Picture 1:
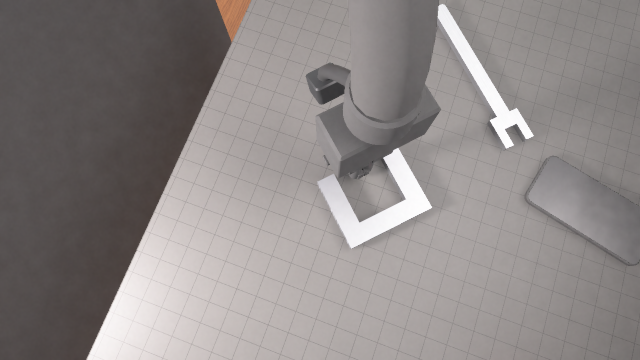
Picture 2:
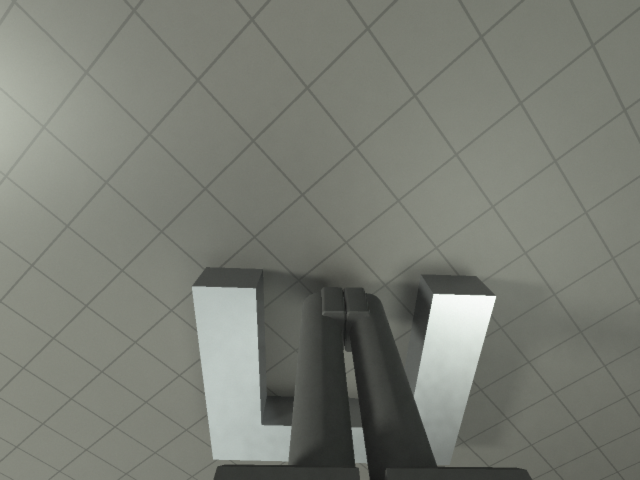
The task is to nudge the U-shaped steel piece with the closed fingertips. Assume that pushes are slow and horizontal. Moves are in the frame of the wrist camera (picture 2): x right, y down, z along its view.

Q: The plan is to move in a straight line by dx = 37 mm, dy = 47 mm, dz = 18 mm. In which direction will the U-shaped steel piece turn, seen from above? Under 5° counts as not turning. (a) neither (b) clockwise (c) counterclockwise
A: b

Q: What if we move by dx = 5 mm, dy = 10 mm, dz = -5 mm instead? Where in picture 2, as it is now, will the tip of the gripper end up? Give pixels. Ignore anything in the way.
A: (357, 335)

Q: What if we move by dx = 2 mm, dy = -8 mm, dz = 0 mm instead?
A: (348, 284)
